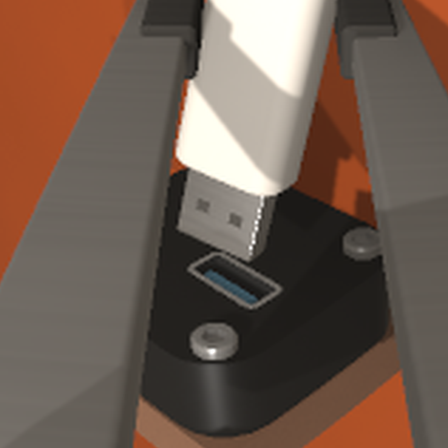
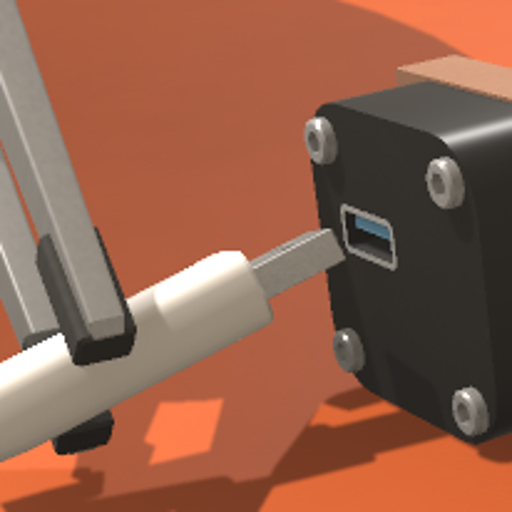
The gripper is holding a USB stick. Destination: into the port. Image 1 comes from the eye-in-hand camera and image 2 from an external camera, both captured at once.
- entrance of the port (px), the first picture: (234, 279)
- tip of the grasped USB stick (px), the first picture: (220, 241)
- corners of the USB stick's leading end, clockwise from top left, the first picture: (176, 229), (192, 219), (264, 251), (249, 263)
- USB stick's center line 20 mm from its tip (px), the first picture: (246, 118)
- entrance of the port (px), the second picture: (368, 236)
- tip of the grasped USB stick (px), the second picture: (326, 244)
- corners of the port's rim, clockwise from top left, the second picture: (343, 209), (389, 227), (394, 264), (348, 245)
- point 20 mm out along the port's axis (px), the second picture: (233, 272)
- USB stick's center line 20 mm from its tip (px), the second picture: (192, 314)
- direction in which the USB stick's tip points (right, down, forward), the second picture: [0.83, -0.48, 0.28]
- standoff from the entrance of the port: 6.9 mm
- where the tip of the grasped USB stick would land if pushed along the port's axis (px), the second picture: (372, 232)
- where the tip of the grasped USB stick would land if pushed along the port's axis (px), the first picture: (223, 277)

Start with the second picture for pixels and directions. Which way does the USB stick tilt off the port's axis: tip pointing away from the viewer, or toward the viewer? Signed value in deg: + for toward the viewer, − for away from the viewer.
10

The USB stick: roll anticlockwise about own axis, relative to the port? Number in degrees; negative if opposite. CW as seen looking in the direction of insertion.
17

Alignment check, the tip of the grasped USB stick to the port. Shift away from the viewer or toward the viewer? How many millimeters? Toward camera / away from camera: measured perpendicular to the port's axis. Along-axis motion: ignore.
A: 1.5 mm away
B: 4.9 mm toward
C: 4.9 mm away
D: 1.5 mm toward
A

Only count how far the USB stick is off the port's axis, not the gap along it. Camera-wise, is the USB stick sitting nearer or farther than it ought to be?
nearer

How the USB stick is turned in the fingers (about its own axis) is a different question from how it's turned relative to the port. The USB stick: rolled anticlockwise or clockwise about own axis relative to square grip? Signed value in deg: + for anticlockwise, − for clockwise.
-27

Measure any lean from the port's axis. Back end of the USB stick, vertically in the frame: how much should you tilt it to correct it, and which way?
12°, up

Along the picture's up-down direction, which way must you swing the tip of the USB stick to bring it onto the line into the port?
Downward
